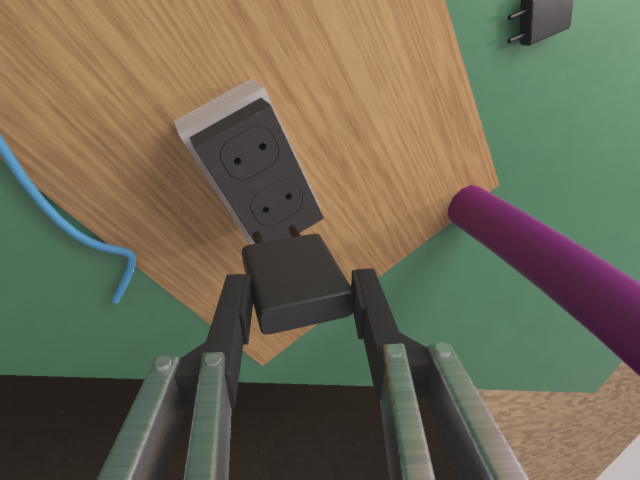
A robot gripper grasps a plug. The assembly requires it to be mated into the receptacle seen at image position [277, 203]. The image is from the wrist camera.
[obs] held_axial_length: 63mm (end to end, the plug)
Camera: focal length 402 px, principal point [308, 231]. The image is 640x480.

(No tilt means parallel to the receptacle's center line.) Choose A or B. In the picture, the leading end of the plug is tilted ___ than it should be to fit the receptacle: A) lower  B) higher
B
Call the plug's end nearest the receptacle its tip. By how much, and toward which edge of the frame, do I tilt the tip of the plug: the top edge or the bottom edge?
2° toward the bottom edge
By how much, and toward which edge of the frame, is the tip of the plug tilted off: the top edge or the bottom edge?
2° toward the top edge
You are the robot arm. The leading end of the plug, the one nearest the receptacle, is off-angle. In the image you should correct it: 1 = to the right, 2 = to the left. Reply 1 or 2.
2
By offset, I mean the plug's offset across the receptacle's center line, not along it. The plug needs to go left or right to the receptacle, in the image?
Right
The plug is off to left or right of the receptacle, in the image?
Left
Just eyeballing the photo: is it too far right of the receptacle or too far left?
It's too far left.
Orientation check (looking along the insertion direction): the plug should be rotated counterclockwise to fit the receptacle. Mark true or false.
True
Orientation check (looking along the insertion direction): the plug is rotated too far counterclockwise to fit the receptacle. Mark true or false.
False
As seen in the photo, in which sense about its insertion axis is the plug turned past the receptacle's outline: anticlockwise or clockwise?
clockwise
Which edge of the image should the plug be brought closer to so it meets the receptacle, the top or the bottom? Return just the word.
bottom
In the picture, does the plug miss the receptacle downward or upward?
It misses upward in the picture.
